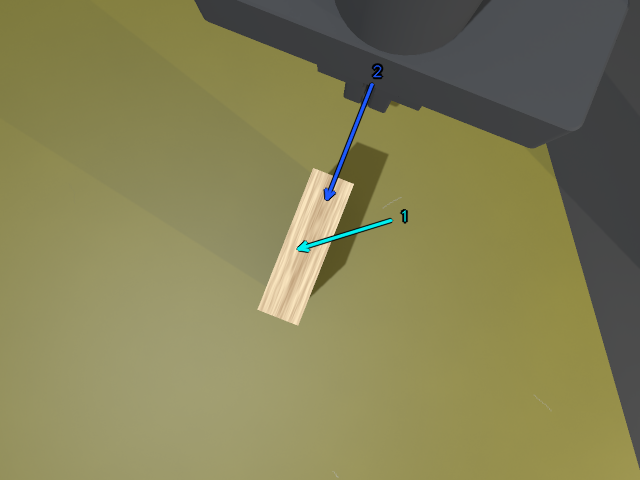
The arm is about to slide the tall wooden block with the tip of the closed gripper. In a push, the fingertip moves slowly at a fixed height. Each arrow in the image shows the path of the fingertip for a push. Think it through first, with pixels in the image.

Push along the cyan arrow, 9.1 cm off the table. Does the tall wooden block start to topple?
Center of mass: [307, 246]
Path: [390, 220] to [299, 248]
The push is 9.1 cm up, and the edge of the base is 1.0 cm past the center of mass.
Tipping takes table friction over about 0.1, and most tables have more.
Answer: Yes.
